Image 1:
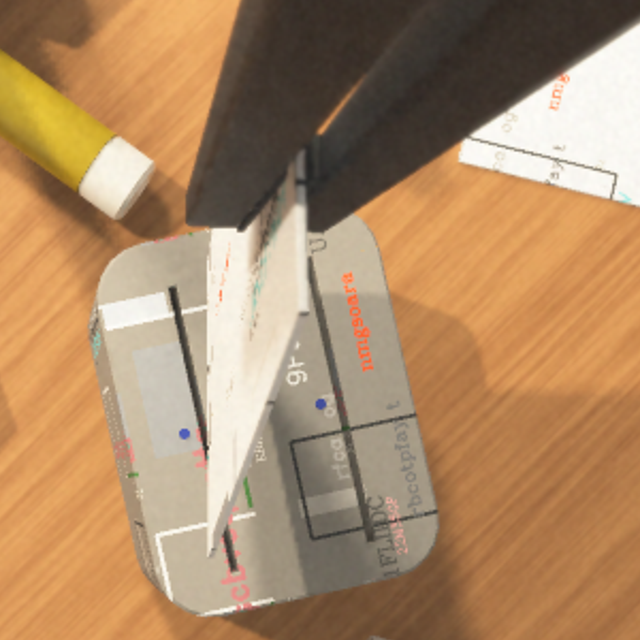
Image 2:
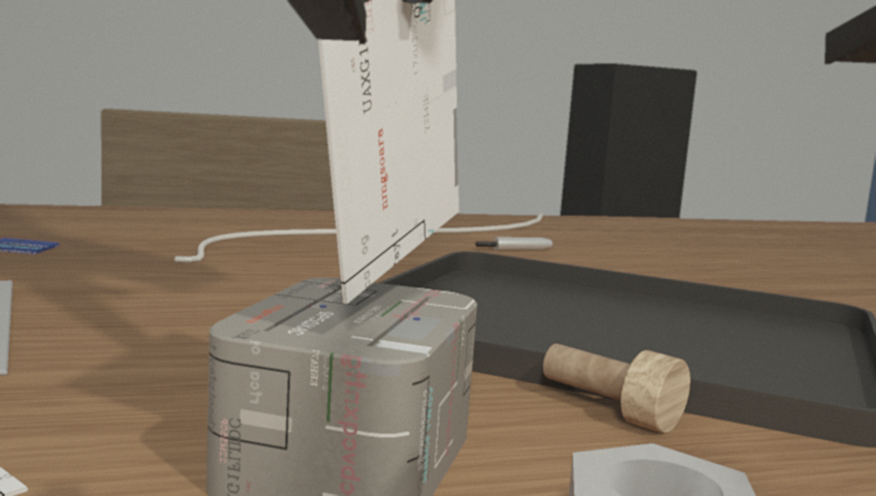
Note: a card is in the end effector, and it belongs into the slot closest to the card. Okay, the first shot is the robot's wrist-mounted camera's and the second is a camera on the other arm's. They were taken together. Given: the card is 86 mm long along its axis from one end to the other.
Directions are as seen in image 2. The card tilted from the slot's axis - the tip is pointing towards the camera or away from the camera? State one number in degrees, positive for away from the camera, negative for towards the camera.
18
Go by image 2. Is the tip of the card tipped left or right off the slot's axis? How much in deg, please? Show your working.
Tip at (406, 253)
50 mm back along its center line: (396, 59)
If it were straight, that would be at (418, 51)
The difference has a component of 21.4 px left
At about 4.27 px/mm, that's 21.4 / 4.27 = 5.0 mm
Its tail end leans asin(5.0 / 50) = 6° that way, so its tip points right
Final answer: 6° right
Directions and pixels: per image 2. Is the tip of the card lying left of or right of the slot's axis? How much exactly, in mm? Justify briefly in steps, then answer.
Tip at (406, 253), slot at (402, 317)
Gap along the axis ≈ 17.8 mm
Pushed straight in, it lands at (402, 321)
Its miss has a component of 0.6 px left
Scale that way ≈ 3.86 px/mm
Offset = 0.6 / 3.86 = 0.2 mm
Final answer: 0.2 mm left
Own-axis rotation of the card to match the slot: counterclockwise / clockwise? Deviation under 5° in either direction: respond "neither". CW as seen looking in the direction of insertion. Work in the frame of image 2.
counterclockwise
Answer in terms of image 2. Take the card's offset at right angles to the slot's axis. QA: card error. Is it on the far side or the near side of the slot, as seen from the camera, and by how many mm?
Near side, 3.8 mm
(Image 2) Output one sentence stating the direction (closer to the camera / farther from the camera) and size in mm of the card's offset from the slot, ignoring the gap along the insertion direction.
The card is 3.8 mm closer to the camera.
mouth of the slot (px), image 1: (203, 429)
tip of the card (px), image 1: (209, 404)
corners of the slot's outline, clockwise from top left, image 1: (169, 292), (177, 290), (238, 567), (230, 569)
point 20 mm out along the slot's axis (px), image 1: (221, 423)
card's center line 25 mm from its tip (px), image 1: (225, 339)
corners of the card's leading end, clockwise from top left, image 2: (346, 300), (453, 213), (456, 214), (350, 301)
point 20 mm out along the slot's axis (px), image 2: (407, 242)
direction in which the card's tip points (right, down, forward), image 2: [0.03, 0.88, 0.47]
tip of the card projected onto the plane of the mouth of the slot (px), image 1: (194, 411)
